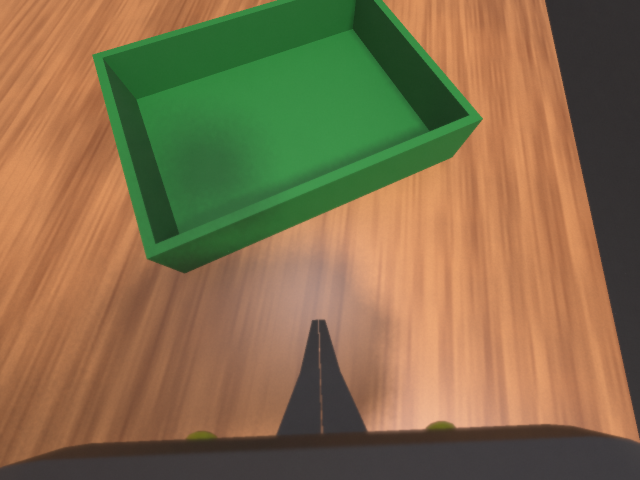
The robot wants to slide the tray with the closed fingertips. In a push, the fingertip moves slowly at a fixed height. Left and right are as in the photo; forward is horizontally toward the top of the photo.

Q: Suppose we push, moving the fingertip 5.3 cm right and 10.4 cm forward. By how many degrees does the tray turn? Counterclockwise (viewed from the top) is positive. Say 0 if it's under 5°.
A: 18

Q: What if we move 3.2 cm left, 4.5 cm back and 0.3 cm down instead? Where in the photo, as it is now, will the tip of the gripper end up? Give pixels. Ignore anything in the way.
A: [219, 472]

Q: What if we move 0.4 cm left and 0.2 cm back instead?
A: [306, 330]

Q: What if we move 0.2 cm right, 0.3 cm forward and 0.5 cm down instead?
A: [325, 316]
